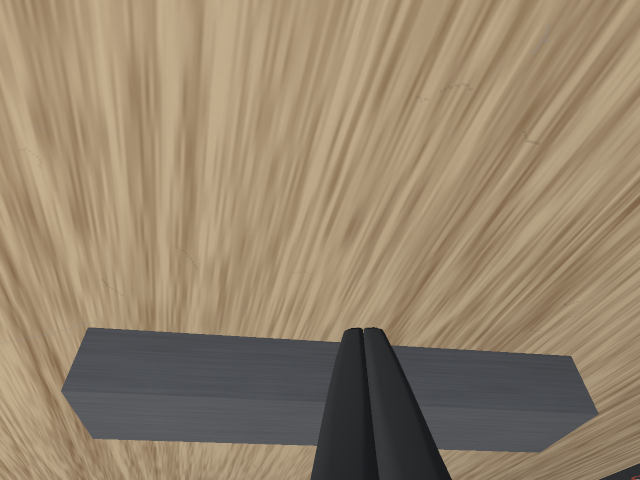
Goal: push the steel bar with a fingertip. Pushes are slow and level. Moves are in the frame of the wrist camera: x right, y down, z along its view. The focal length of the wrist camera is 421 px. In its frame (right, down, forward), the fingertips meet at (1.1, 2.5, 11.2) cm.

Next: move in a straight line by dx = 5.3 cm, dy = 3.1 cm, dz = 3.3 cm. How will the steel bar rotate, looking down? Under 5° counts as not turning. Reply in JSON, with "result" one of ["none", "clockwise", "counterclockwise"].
{"result": "clockwise"}
